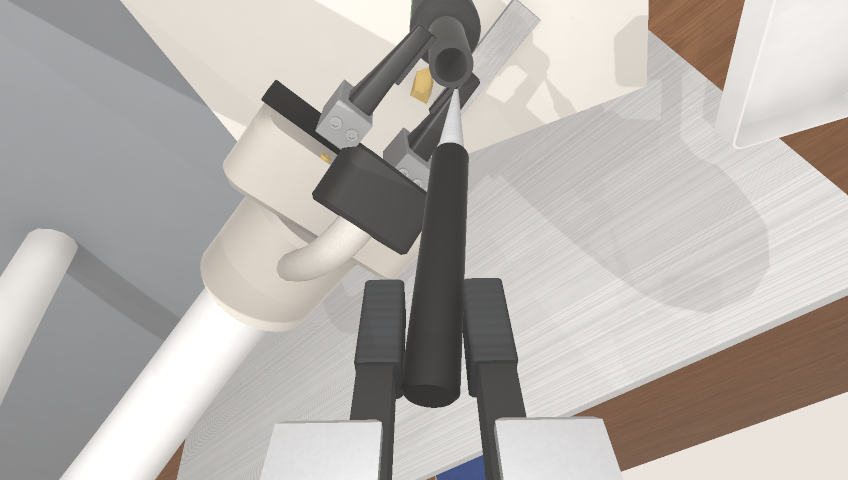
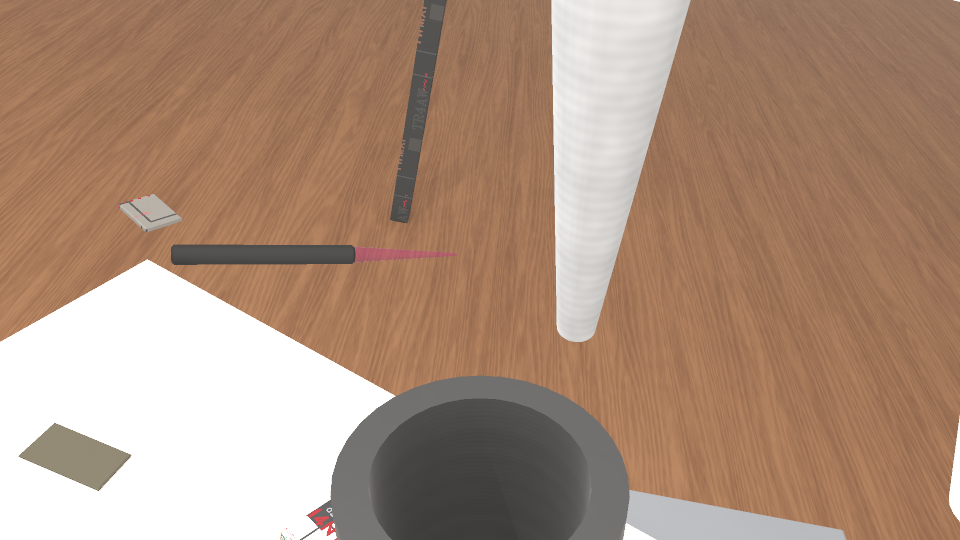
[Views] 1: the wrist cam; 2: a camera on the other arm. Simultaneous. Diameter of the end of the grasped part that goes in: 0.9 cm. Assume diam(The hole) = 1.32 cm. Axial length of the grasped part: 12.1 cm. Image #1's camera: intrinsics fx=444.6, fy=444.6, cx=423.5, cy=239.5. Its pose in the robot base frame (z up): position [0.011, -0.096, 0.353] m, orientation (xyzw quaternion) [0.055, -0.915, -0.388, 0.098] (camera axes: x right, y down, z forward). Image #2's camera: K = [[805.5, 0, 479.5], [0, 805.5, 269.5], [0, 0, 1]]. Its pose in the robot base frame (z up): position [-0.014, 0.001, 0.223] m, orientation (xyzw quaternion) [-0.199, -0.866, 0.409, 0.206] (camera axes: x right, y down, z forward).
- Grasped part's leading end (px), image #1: (456, 91)
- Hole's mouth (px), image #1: (451, 65)
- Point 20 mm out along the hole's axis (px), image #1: (454, 82)
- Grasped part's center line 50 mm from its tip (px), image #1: (449, 169)
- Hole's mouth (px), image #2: (479, 476)
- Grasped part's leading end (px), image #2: (576, 327)
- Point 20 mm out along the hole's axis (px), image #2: (479, 179)
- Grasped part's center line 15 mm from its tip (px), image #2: (615, 28)
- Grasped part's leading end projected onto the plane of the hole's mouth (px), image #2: (559, 519)
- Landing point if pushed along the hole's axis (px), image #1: (453, 78)
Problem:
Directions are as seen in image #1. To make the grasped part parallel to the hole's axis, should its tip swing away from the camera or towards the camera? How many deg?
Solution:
Away, 6°
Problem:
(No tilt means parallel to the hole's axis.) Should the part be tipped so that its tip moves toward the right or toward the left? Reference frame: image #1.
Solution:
Its tip should move toward the left.
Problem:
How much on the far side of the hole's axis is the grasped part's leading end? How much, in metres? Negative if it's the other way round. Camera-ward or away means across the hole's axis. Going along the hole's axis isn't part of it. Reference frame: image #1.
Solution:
0.0054
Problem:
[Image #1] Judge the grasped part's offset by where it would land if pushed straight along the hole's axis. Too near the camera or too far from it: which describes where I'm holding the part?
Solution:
Too far from it.
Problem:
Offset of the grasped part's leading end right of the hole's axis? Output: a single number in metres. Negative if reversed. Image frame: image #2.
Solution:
0.0047
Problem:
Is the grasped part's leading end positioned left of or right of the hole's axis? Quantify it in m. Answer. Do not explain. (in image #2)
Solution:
Right, 0.0047 m
